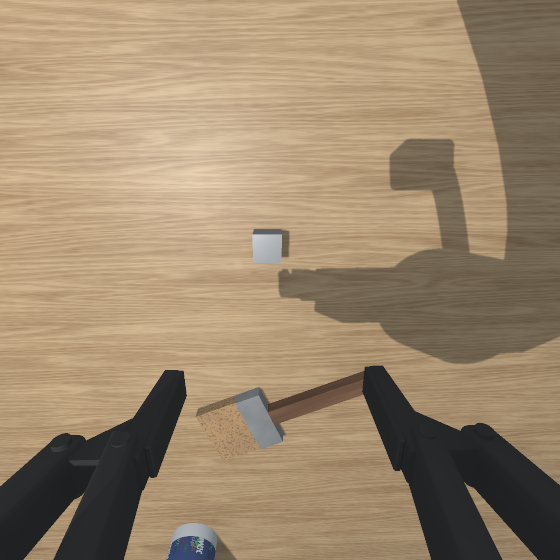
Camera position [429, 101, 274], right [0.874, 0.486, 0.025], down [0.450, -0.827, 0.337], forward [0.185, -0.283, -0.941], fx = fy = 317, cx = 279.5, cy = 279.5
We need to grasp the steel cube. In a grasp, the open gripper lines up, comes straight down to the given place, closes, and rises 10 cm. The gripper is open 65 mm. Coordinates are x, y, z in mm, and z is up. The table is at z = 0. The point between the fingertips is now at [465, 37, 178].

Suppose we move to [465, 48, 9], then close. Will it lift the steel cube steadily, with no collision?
Yes.

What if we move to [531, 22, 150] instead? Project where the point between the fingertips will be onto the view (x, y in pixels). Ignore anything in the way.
[375, 419]

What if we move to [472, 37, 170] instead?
[290, 374]

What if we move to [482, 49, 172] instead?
[328, 366]

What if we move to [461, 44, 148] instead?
[273, 324]
